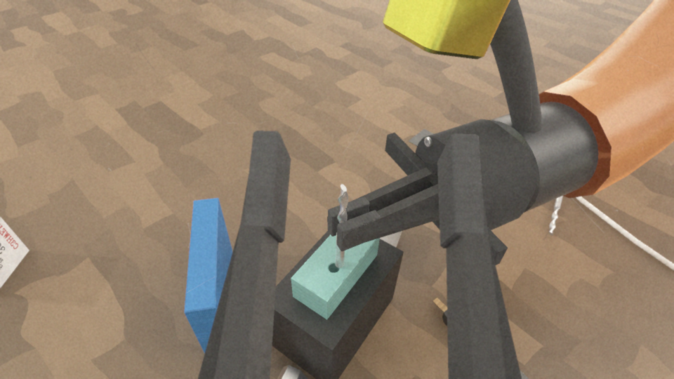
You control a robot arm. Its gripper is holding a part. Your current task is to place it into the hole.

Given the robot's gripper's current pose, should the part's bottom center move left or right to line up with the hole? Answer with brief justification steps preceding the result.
Bottom at [339, 264], hole at [333, 267]
Gap along the axis ≈ 0.2 mm
Pushed straight in, it lands at [339, 264]
Its miss has a component of 5.6 px right
Scale that way ≈ 1.94 px/mm
Offset = 5.6 / 1.94 = 2.9 mm
Answer: left
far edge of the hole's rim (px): [334, 262]
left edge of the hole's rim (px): [328, 267]
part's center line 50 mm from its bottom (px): [343, 197]
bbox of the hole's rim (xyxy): [328, 262, 339, 272]
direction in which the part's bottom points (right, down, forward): [-0.03, 0.71, 0.71]
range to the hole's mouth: 21.4 cm
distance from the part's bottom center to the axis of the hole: 3.4 mm
